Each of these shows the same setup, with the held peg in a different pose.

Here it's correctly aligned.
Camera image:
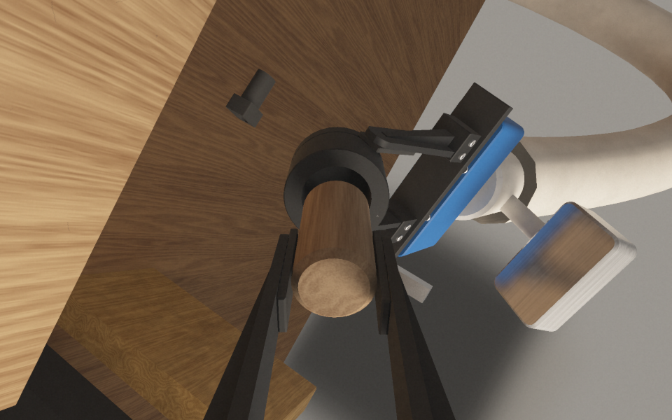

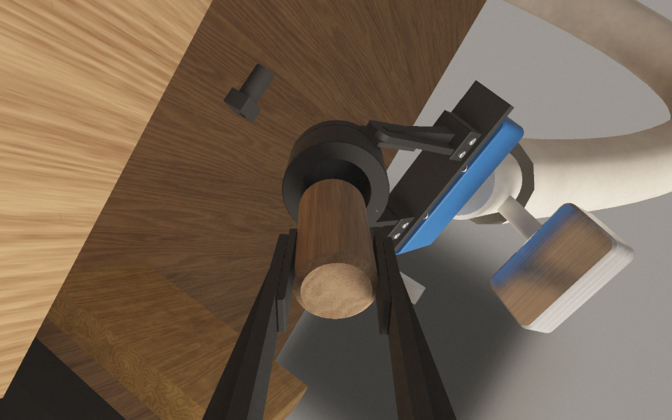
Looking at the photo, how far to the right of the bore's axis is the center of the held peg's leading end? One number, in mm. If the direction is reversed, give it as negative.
-1.1
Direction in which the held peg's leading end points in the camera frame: [-0.03, -0.50, 0.86]
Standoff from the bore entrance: 6.3 mm
